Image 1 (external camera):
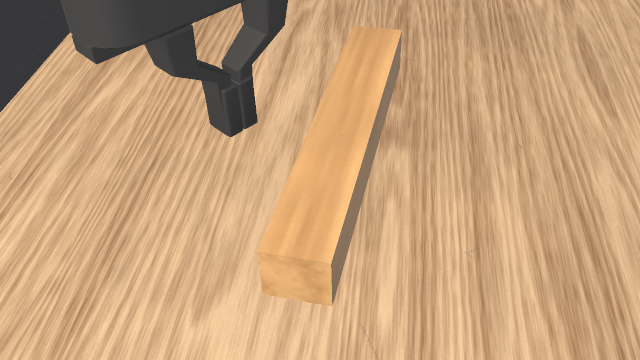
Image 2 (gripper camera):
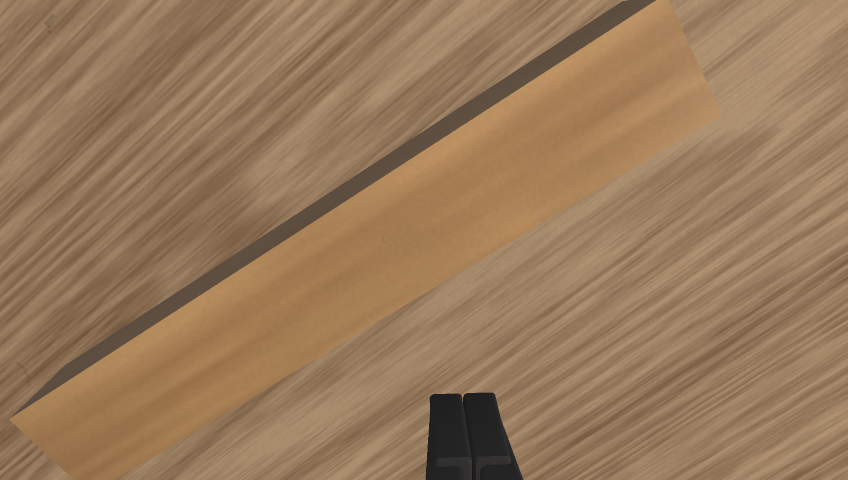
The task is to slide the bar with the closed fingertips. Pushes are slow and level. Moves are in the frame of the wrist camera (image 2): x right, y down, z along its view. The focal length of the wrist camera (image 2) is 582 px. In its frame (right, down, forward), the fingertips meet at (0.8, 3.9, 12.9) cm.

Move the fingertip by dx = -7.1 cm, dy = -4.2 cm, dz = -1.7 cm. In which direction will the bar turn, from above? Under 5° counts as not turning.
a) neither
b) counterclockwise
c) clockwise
c
